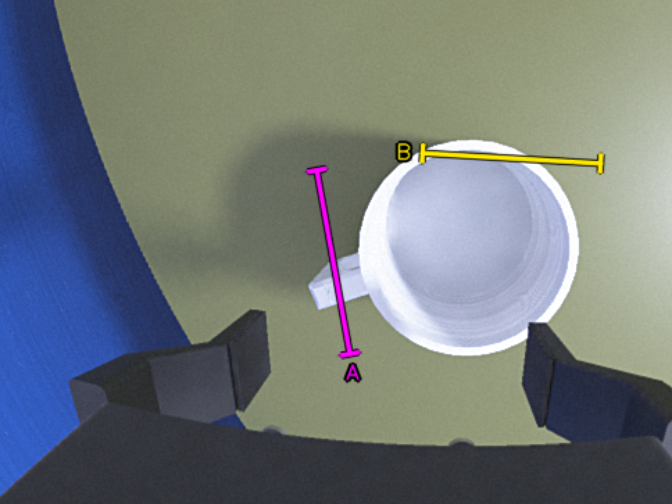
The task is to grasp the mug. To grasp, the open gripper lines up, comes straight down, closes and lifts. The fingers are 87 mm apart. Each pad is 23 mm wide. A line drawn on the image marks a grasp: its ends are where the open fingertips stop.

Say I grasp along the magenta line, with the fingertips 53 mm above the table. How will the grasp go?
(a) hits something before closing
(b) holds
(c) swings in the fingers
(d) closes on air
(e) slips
b
